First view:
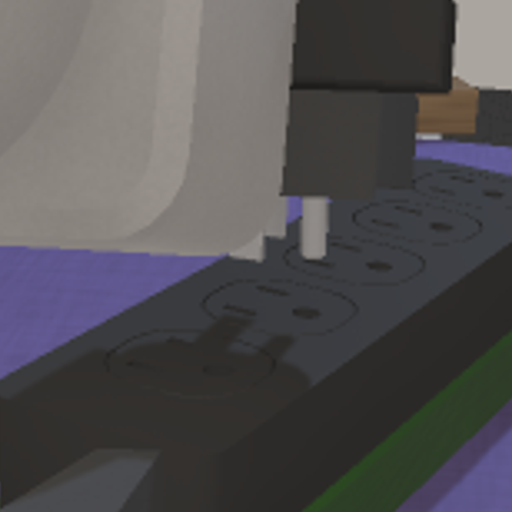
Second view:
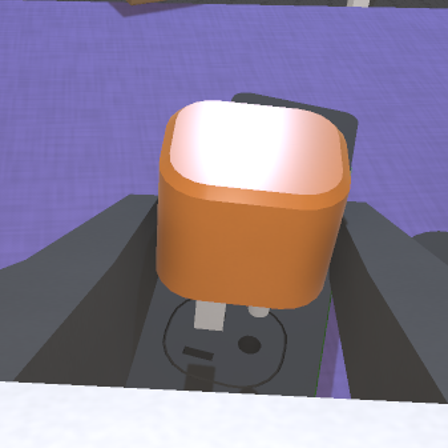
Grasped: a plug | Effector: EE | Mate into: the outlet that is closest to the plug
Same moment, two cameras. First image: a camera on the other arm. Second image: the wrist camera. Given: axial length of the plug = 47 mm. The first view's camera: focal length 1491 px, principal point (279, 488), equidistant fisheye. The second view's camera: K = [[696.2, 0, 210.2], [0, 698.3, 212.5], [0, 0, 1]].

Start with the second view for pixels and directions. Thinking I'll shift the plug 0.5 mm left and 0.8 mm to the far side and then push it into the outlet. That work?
Not yet. Swing the plug's rear end 3 degrees to the far side, pivoting on its bottom. Roll it 10 degrees clockwise, as seen from its rear end. Then make that move, and guide it straight in.
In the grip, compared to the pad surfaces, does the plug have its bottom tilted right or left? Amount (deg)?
5 degrees left
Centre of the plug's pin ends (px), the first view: (283, 251)
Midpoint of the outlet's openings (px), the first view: (279, 306)
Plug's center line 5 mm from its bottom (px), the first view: (284, 226)
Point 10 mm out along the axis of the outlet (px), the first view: (282, 258)
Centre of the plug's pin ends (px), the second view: (232, 308)
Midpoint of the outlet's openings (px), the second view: (225, 338)
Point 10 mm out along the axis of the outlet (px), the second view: (229, 310)
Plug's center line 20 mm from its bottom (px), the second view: (241, 246)
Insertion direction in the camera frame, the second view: [-0.09, 0.76, 0.64]
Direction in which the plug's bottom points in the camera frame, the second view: [-0.07, 0.73, 0.67]
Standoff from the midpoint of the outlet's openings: 11.8 mm
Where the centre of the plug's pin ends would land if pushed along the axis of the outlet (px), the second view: (227, 341)
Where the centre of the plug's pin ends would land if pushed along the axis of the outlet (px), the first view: (280, 308)
